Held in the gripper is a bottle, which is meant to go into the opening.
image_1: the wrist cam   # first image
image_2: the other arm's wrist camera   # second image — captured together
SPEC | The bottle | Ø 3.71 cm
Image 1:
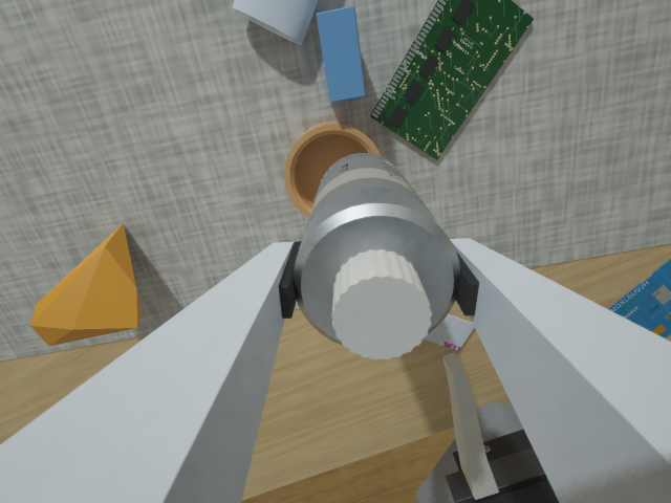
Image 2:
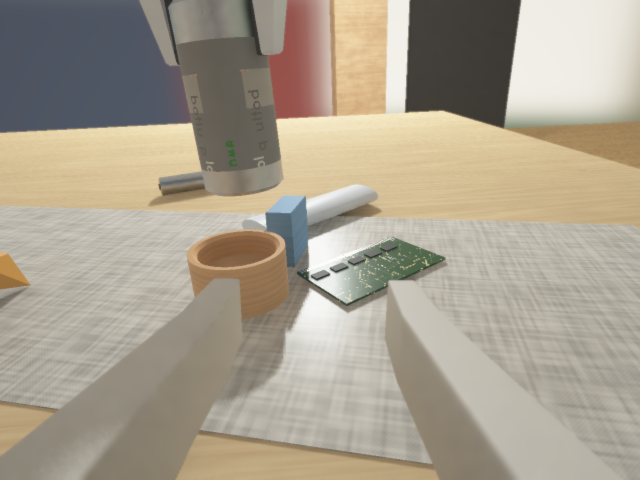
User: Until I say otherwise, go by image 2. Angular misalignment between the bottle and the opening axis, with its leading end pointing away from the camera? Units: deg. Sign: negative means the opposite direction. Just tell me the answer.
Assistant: -1
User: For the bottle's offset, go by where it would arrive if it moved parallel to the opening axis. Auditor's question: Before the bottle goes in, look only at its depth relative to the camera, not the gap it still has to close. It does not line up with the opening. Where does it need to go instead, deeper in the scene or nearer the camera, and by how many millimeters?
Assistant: Deeper in the scene, 7.7 mm
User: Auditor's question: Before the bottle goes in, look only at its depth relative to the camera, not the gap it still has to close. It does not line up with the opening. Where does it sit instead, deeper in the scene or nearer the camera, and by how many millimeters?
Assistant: Nearer the camera, 7.7 mm
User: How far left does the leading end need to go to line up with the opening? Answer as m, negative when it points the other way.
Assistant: 0.0081
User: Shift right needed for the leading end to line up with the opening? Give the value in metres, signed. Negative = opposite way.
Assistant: -0.0081
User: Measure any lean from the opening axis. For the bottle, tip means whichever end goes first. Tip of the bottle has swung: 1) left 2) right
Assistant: 2
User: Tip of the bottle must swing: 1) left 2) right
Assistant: 1
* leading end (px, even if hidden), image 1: (362, 197)
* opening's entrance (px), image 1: (334, 177)
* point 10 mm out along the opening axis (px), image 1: (334, 181)
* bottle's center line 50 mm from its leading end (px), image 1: (369, 241)
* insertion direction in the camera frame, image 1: [-0.02, -0.39, 0.92]
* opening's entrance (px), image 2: (236, 247)
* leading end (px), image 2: (245, 186)
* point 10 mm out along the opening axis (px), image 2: (234, 229)
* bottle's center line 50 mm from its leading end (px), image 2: (226, 73)
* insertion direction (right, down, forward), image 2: [0.04, 0.92, 0.40]
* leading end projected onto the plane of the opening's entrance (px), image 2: (253, 251)
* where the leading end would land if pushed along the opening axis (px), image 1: (356, 180)
